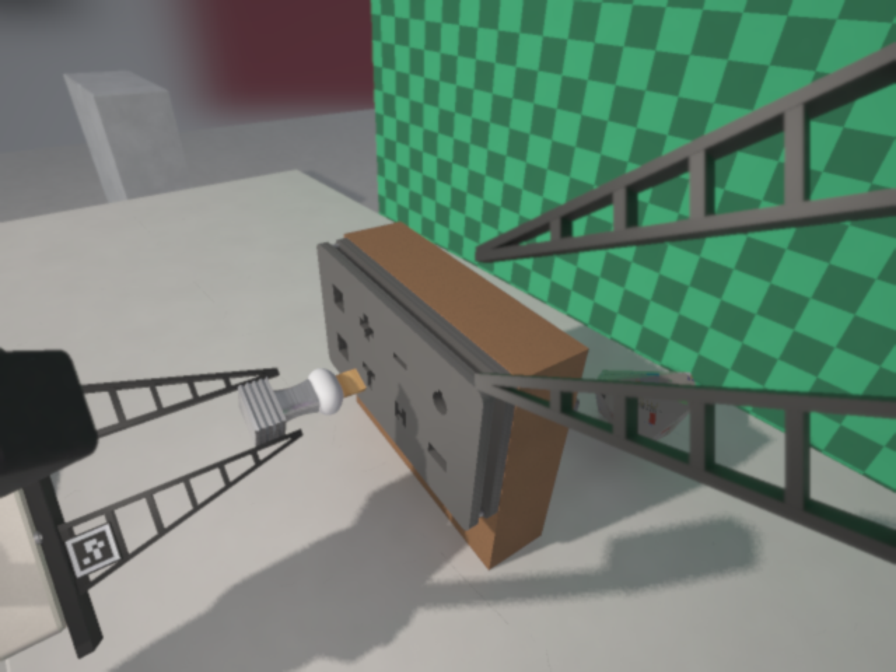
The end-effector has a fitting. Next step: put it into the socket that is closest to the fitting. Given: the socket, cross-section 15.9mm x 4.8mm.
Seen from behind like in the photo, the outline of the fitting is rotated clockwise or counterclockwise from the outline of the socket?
clockwise
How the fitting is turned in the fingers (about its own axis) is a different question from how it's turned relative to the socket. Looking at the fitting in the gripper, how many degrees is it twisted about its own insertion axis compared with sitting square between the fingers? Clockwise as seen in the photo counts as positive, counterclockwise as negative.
-22°
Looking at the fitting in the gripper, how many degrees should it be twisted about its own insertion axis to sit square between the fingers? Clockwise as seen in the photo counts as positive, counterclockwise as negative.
22°
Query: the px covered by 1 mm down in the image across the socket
1.7
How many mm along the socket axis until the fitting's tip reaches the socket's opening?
26 mm
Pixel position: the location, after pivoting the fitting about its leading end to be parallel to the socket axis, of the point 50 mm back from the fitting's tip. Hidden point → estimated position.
(273, 412)
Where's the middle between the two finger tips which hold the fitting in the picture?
(289, 401)
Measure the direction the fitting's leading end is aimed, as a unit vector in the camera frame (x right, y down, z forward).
[0.82, -0.26, 0.51]
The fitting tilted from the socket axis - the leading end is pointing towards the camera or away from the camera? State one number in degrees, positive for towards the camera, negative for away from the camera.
-2
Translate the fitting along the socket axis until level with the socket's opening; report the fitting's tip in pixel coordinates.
(400, 364)
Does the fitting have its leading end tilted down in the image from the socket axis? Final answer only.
yes
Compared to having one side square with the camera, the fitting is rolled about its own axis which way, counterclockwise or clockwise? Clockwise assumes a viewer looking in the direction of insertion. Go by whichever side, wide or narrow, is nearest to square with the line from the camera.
counterclockwise
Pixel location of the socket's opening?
(399, 361)
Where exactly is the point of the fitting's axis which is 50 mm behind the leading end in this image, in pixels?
(272, 409)
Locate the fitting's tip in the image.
(360, 379)
